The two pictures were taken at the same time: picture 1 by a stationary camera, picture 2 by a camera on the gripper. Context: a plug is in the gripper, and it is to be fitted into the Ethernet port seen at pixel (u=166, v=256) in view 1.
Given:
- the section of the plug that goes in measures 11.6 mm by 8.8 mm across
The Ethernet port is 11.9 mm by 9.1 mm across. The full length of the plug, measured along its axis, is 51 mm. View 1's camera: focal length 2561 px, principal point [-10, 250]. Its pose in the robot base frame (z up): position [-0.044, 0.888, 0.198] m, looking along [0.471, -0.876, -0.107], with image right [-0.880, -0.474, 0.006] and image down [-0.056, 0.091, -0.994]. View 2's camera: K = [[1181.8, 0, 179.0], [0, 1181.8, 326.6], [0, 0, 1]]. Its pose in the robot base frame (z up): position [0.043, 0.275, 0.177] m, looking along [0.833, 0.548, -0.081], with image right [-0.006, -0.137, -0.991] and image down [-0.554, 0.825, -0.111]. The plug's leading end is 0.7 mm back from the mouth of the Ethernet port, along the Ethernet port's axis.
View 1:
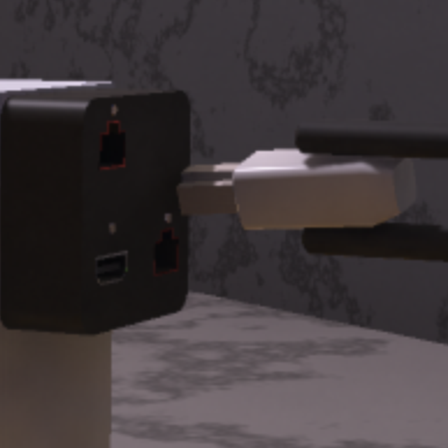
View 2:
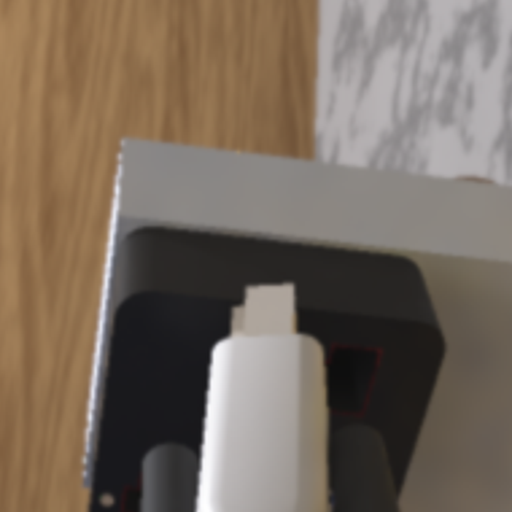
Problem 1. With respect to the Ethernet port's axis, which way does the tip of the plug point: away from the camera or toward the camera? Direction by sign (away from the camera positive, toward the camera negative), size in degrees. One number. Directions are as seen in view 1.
3.6

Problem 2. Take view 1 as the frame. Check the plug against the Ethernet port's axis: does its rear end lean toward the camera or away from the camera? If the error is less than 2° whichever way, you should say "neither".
toward

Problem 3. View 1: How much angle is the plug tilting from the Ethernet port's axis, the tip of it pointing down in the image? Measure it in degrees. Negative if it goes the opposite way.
4.4

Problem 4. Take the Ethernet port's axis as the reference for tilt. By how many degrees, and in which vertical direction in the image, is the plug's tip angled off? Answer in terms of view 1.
4.4° down

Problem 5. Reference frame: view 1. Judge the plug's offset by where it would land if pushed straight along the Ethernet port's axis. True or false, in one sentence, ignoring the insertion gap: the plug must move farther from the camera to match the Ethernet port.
False, it must not move farther from the camera.

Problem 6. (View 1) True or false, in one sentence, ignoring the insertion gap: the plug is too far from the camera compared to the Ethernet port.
True, it is too far from the camera.

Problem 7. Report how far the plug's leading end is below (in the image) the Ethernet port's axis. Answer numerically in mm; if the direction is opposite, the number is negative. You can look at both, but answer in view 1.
-14.3

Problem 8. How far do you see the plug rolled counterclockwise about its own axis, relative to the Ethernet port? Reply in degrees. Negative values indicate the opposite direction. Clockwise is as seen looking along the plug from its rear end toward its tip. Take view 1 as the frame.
14.8

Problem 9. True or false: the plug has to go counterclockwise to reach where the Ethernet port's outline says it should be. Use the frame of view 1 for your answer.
False.

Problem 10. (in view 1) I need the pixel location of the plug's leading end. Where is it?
[189, 192]

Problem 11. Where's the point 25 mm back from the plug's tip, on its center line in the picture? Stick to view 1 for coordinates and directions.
[291, 188]

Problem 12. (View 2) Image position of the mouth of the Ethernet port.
[348, 380]

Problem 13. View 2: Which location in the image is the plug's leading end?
[273, 318]

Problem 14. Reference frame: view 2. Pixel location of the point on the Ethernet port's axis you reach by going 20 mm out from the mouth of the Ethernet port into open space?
[366, 467]

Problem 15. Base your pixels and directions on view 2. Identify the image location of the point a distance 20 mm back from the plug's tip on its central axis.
[270, 406]

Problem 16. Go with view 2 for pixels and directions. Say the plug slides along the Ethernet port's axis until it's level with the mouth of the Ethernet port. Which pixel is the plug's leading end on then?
[272, 315]

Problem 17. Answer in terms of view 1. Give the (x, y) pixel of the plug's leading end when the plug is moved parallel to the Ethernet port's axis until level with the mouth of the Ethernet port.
[186, 192]

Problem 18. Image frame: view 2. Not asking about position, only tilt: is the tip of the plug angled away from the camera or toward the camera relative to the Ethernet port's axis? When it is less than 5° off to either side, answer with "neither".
neither
